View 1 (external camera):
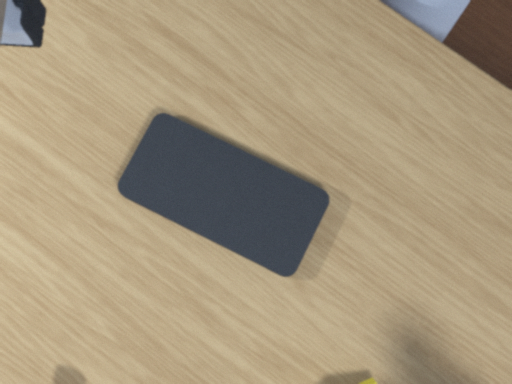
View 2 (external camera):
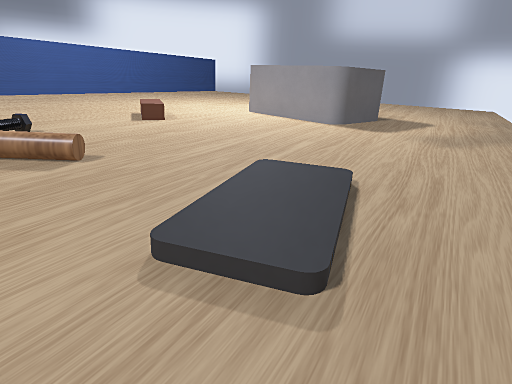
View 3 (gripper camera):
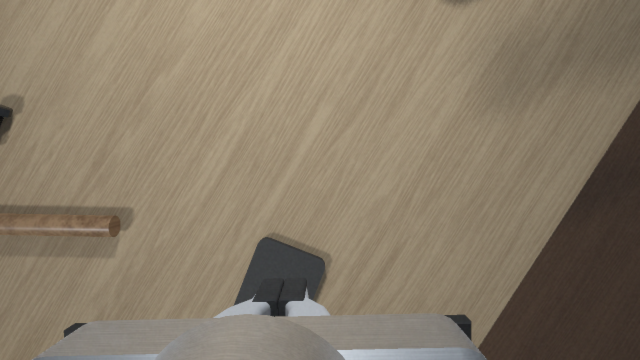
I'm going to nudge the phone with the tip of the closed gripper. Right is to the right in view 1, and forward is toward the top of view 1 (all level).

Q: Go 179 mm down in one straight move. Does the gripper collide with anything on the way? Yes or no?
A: No
